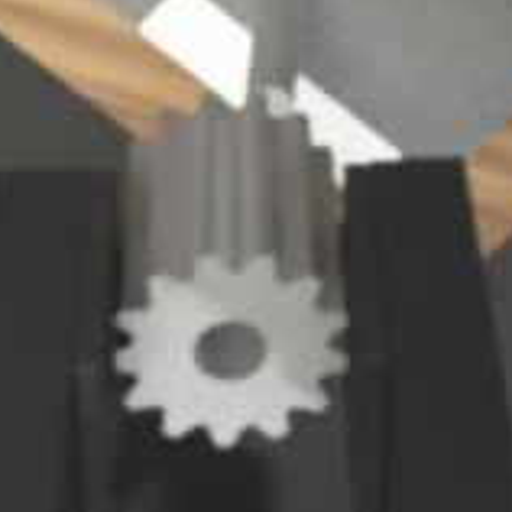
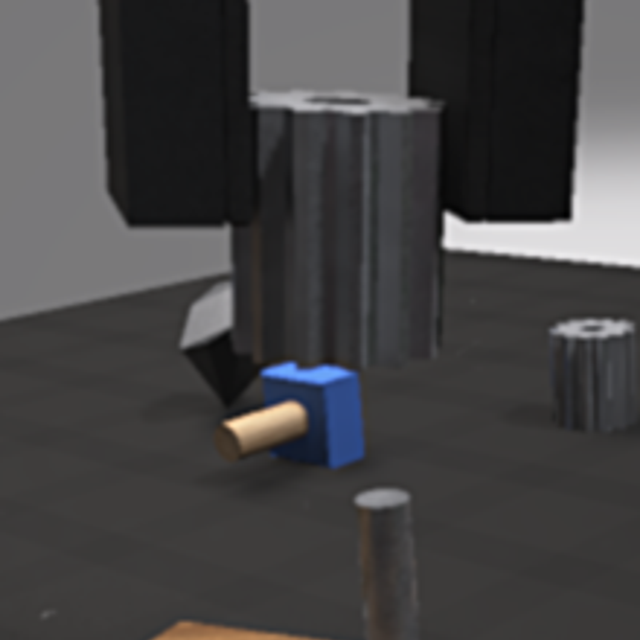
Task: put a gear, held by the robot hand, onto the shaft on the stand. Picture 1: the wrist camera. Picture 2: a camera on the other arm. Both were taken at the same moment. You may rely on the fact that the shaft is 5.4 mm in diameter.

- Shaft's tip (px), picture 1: (268, 110)
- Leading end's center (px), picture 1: (229, 178)
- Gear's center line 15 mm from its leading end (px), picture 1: (230, 287)
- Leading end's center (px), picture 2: (336, 345)
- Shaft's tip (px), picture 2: (382, 498)
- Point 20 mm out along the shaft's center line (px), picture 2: (367, 297)
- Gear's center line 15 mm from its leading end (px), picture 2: (337, 187)
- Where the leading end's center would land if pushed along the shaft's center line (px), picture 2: (349, 495)
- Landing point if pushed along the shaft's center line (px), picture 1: (240, 89)

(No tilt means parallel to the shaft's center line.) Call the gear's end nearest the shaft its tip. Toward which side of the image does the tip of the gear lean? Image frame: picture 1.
Left

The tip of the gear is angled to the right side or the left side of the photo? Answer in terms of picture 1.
It is angled to the left side.

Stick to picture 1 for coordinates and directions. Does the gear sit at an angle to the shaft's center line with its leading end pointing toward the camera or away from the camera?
Toward

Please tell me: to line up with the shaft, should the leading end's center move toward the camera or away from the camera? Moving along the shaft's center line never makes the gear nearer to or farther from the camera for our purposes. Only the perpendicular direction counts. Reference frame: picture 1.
Away

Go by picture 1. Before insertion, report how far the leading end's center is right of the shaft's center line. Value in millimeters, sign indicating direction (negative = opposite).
-3.0

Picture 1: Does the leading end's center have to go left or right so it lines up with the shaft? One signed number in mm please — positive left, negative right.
-3.0

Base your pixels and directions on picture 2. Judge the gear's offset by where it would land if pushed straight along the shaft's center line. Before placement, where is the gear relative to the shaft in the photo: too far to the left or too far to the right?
It's too far to the left.

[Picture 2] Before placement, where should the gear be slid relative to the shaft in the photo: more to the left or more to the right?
It should be slid more to the right.

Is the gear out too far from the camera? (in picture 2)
Yes

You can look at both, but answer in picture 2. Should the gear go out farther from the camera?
No
